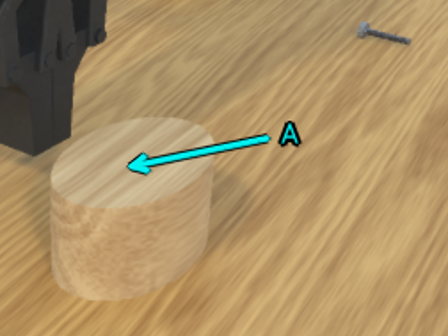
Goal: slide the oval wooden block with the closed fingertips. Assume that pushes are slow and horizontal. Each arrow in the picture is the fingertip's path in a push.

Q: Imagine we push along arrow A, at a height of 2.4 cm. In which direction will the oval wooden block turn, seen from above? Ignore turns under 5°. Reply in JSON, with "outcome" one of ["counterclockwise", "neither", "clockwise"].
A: {"outcome": "counterclockwise"}
